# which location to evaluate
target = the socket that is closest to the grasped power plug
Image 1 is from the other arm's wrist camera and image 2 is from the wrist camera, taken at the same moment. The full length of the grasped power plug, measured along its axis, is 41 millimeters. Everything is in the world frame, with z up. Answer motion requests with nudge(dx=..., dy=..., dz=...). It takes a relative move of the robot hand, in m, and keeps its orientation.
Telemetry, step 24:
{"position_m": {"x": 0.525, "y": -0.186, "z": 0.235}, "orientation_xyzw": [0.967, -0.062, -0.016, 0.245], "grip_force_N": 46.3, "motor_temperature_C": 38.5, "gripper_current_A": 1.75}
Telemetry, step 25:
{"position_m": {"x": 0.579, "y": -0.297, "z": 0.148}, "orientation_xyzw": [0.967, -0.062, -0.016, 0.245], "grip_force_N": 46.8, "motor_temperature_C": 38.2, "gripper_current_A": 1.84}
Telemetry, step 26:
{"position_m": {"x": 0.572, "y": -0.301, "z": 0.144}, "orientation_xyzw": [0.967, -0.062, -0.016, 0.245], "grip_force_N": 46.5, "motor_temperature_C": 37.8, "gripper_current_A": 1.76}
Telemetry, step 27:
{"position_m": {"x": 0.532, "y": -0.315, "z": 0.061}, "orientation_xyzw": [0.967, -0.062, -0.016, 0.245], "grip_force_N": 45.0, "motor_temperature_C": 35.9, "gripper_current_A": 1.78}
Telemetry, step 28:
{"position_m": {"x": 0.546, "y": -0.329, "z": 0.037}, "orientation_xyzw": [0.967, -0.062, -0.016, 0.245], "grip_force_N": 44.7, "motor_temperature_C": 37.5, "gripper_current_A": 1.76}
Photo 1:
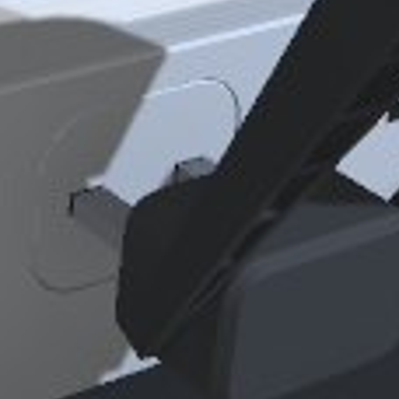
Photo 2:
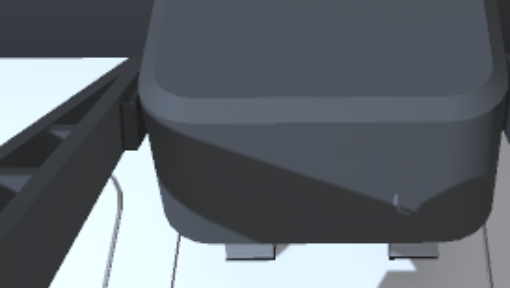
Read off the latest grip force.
44.7 N
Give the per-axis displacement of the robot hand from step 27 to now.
{"x": 0.014, "y": -0.014, "z": -0.024}
